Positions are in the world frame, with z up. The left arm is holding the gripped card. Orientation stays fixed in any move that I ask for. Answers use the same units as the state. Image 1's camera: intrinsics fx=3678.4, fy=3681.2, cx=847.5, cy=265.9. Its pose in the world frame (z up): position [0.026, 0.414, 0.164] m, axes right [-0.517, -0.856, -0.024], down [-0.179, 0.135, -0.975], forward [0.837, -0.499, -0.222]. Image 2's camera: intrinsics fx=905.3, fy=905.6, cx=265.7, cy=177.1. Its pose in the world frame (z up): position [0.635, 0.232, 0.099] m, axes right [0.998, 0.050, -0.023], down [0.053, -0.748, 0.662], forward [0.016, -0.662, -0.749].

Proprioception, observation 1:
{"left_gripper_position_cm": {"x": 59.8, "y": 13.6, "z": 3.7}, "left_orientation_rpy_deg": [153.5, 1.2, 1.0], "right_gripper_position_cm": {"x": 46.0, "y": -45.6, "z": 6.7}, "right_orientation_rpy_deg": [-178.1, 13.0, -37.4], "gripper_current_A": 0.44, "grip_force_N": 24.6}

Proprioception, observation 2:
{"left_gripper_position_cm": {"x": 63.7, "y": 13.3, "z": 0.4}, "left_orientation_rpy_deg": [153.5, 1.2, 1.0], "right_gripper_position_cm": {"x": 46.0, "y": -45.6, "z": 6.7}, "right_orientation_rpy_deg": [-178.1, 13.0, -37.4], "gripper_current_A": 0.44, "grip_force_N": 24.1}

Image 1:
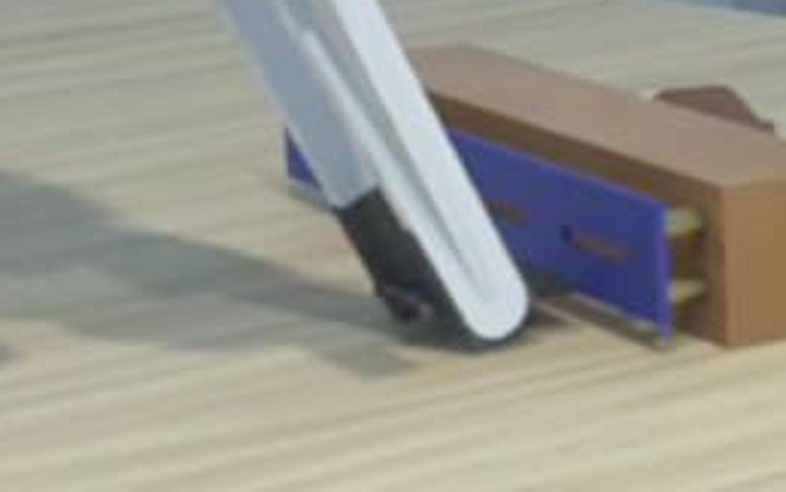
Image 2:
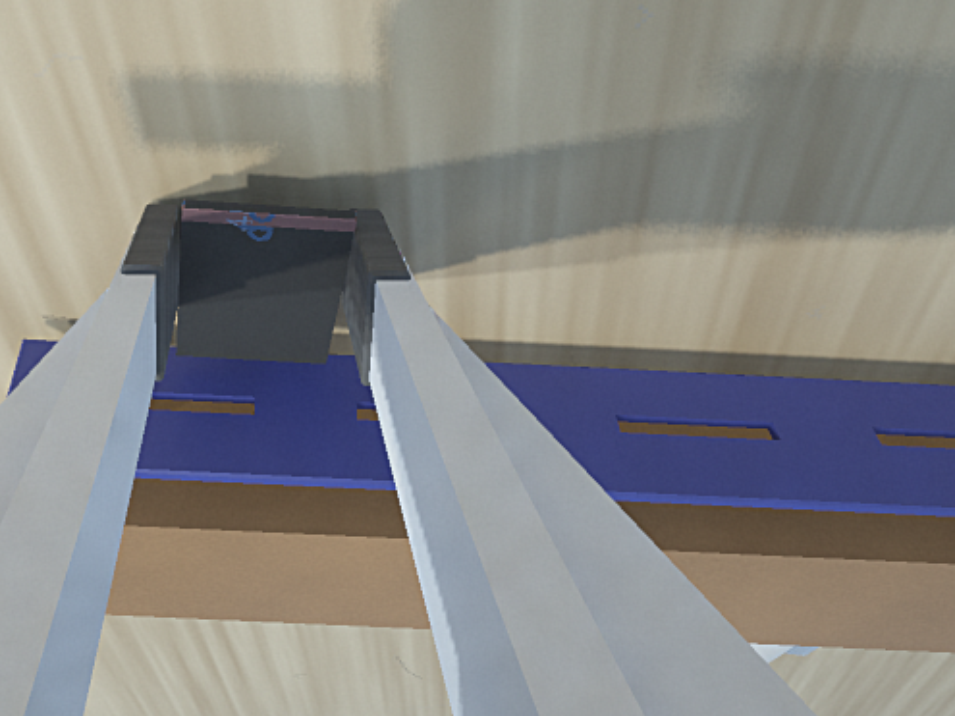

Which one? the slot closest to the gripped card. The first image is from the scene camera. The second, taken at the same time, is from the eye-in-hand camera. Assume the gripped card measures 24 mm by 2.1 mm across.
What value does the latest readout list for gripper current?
0.44 A
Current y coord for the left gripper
13.3 cm
